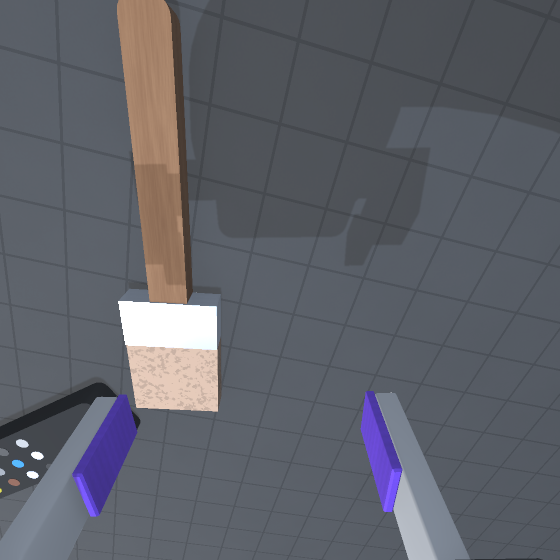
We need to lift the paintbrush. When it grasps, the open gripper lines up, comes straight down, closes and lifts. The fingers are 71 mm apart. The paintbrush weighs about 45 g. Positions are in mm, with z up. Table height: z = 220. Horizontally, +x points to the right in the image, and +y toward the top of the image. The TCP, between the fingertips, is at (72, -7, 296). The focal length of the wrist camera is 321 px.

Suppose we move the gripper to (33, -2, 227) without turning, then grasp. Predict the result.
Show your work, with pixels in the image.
Open fingertips: (110, 293) and (252, 292)
Their height above the table: 7 mm
Way in: clear.
The fingers overlap it by 6 mm from their tips.
Width at the pads: 47 mm
Once gripped, the pads press on it head-on.
Weight: about 45 g
Center of mass: (171, 291), 3 mm horizontally from the middle of where it's gripped
The pads can hold that.
Answer: It's held firmly, and lifts cleanly.

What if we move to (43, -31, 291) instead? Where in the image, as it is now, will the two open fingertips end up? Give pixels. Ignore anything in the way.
(68, 450) and (269, 447)

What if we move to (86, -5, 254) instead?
(205, 328) and (372, 326)

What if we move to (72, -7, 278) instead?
(153, 373) and (350, 370)

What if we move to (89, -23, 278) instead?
(204, 404) and (390, 402)
